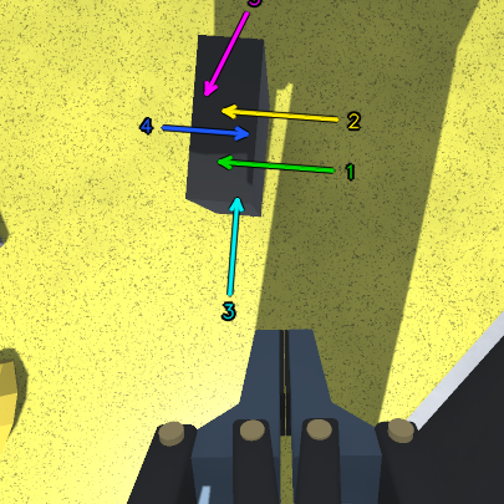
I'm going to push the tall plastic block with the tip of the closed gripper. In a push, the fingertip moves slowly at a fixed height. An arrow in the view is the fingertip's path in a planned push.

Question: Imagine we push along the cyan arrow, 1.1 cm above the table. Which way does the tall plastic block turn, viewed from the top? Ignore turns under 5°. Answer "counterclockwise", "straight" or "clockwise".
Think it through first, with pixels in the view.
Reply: The push goes from (229, 294) to (237, 199).
In the view, it goes mostly up.
The center of mass is at (235, 143). Projected to the push's height, it's at (241, 155).
The push's line passes through the center of mass.
Pushing up, through the center of mass, slides it with almost no turn.
Answer: straight
